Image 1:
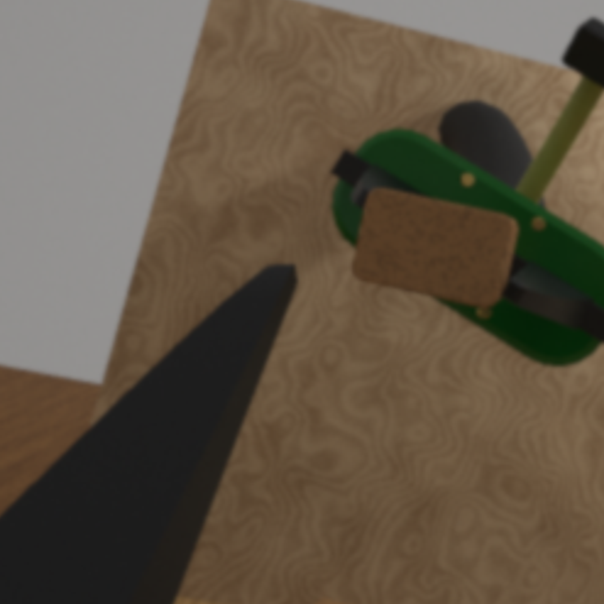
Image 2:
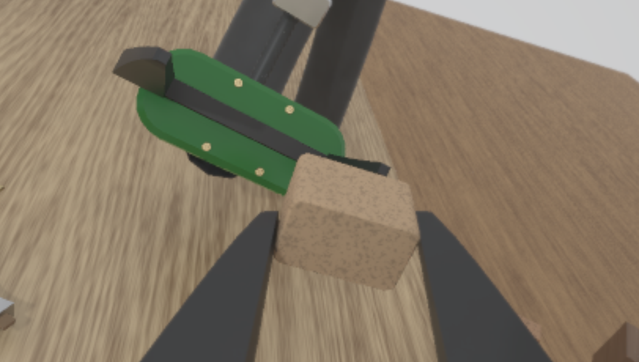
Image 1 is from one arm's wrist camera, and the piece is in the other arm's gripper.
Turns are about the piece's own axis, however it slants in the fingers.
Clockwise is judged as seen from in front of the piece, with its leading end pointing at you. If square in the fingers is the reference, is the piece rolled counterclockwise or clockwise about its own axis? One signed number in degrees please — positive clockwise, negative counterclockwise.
-19
